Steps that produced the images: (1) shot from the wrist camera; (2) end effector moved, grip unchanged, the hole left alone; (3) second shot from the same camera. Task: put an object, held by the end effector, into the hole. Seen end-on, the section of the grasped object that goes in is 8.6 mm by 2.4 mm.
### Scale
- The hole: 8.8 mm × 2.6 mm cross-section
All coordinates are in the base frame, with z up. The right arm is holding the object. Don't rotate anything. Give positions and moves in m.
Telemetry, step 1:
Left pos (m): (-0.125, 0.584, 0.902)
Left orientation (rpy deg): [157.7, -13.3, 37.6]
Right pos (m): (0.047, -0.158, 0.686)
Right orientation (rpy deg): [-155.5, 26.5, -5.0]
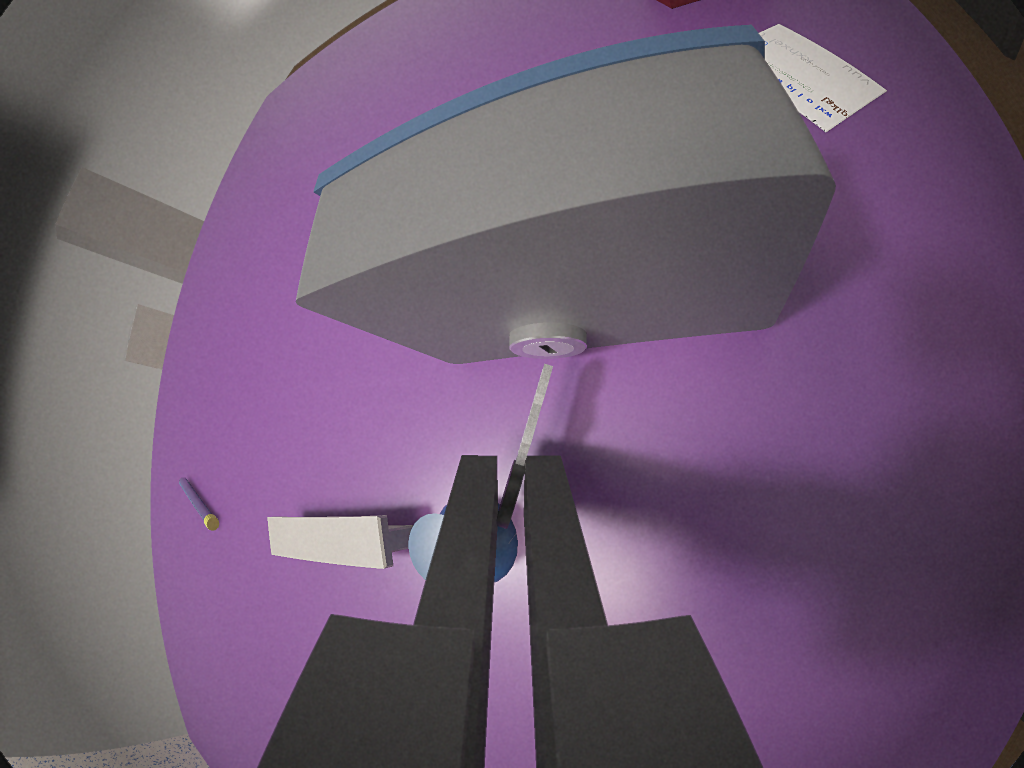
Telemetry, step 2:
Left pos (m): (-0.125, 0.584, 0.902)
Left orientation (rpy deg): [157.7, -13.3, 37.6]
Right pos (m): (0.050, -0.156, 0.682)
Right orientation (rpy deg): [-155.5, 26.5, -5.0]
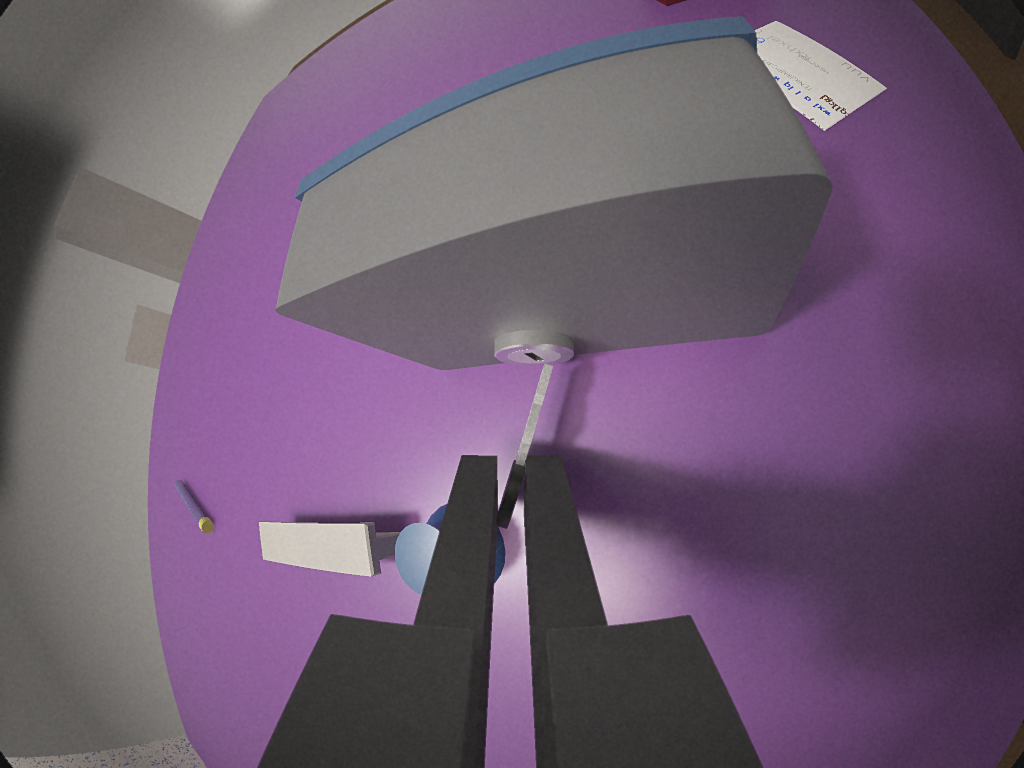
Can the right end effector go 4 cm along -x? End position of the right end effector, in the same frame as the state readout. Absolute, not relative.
(0.010, -0.156, 0.682)
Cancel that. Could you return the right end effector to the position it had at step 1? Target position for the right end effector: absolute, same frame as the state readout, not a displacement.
(0.047, -0.158, 0.686)
